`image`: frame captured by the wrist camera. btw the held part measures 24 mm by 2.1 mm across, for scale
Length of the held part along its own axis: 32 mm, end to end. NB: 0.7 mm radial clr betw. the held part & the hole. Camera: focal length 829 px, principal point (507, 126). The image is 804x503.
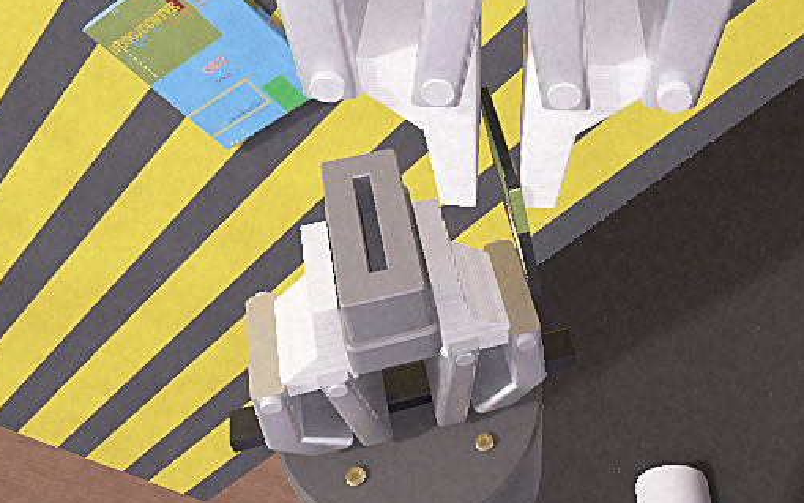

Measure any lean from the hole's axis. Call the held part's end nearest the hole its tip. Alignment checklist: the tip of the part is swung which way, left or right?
right
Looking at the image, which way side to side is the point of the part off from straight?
Right
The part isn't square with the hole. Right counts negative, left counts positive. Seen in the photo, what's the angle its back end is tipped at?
7°
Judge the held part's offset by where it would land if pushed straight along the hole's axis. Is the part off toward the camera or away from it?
toward
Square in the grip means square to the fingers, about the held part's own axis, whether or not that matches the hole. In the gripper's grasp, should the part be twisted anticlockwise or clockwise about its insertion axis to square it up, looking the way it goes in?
Clockwise
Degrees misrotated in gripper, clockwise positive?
-15°
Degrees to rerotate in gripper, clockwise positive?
+15°
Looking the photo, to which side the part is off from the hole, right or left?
Right
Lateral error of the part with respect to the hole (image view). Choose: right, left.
Right
